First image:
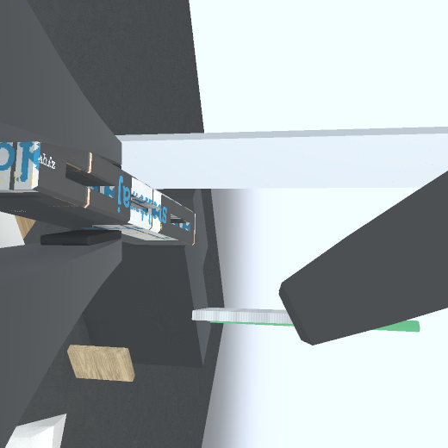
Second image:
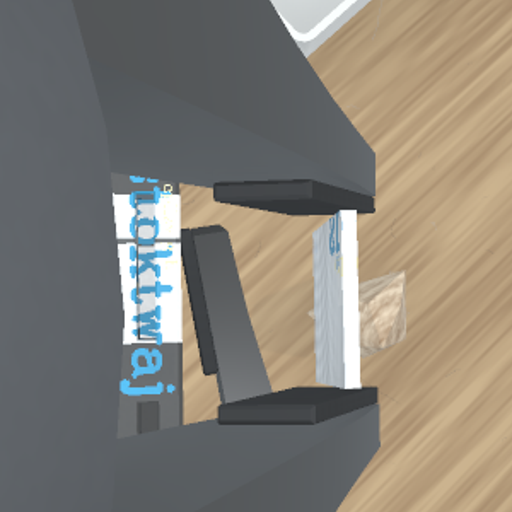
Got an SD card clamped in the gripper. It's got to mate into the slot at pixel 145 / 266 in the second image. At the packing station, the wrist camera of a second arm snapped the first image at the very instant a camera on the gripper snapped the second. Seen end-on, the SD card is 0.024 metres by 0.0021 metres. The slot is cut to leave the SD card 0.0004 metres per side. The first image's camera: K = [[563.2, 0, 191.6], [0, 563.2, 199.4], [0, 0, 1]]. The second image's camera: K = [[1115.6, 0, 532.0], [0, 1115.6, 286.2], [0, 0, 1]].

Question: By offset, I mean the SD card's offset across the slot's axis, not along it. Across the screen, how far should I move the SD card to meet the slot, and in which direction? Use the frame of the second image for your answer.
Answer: 27.1 mm to the left
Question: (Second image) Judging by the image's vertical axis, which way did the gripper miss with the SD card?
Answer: Down
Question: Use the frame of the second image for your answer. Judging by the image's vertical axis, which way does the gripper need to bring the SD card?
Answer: Up
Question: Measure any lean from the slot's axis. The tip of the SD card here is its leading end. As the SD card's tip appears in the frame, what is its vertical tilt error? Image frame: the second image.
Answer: Tip tilted down
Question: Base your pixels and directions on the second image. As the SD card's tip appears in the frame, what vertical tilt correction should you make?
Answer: Tip tilted up
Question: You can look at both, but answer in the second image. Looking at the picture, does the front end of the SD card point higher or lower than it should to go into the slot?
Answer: lower
